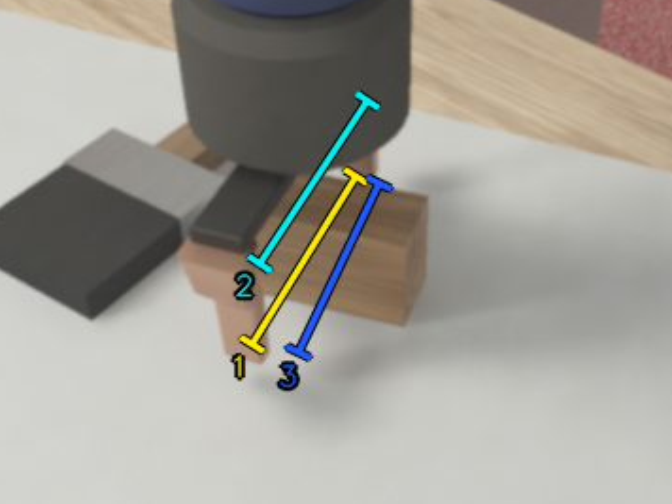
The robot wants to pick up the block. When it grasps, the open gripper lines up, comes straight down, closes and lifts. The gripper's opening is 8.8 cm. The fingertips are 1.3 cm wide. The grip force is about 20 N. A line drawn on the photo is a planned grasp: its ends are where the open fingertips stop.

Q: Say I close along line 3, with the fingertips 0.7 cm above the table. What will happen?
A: It's held firmly, and lifts cleanly.
